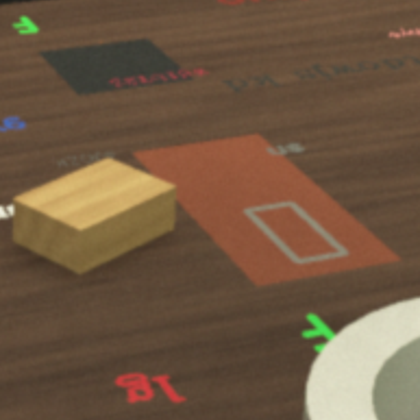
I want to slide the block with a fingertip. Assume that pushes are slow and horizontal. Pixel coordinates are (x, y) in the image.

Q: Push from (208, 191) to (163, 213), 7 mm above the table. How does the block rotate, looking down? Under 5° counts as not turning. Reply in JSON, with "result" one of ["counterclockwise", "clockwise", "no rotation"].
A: {"result": "clockwise"}
